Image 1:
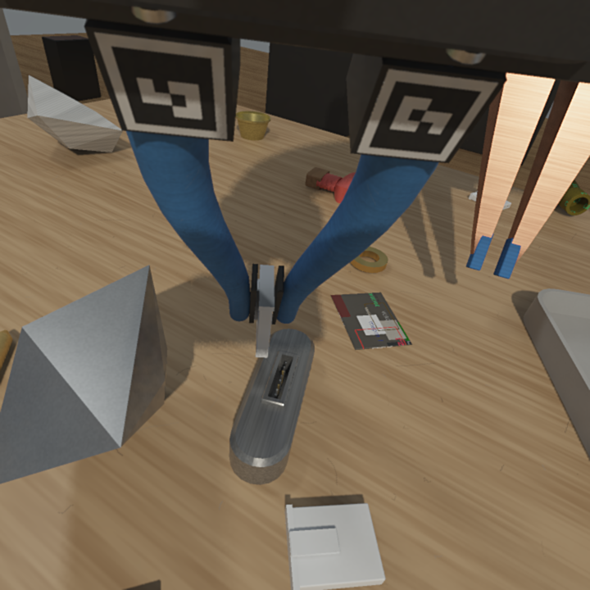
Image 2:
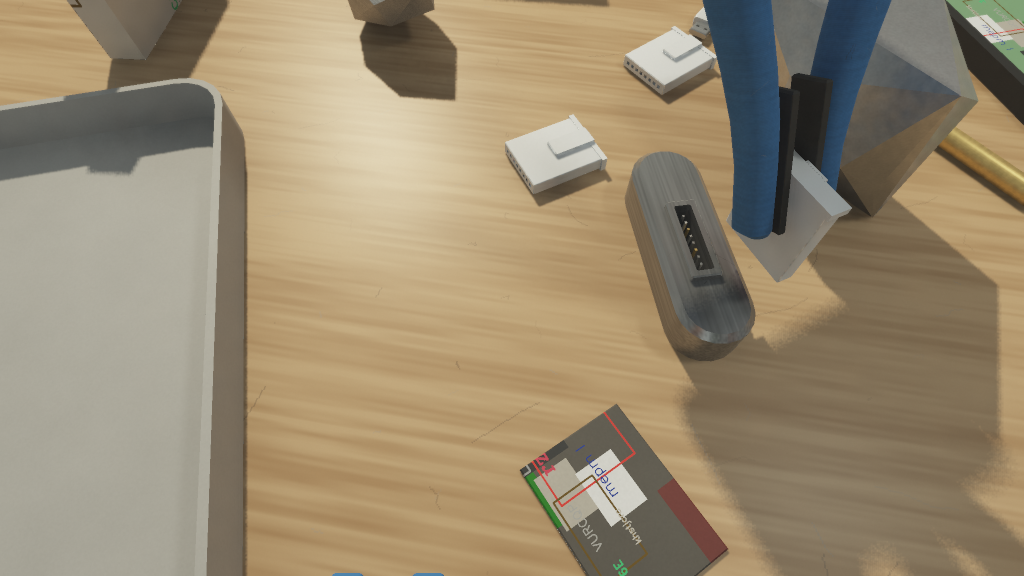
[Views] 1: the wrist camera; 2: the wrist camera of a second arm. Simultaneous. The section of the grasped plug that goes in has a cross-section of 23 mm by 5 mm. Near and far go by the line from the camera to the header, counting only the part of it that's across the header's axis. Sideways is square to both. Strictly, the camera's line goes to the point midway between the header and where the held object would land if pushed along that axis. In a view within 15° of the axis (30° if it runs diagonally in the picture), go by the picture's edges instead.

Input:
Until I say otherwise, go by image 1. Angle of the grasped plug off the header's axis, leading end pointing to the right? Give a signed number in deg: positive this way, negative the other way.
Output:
0

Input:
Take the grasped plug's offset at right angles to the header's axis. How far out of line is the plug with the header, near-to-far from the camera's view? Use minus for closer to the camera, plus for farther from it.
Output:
+13.2 mm

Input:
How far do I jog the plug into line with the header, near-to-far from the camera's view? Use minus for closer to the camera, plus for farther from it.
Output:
-13.2 mm

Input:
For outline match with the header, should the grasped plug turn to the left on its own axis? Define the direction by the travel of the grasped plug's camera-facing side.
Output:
yes

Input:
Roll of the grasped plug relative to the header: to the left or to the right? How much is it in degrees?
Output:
15° right
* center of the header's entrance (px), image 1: [281, 375]
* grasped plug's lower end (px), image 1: [261, 336]
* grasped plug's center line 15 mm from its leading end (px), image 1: [264, 311]
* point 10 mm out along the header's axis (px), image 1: [283, 359]
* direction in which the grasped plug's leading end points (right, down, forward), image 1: [-0.12, 0.75, 0.65]
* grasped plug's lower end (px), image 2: [757, 247]
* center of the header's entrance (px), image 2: [693, 236]
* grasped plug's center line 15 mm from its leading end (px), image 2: [779, 213]
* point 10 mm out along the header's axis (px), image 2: [704, 215]
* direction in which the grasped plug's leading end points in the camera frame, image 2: [0.02, 0.52, 0.86]
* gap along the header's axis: 0.0080 m
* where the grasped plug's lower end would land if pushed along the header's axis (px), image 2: [746, 263]
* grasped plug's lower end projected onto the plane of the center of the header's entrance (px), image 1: [260, 349]

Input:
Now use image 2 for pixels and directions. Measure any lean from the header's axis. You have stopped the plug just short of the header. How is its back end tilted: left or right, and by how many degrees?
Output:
Left, 2°

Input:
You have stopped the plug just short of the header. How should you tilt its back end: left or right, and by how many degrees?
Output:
Right, 2°
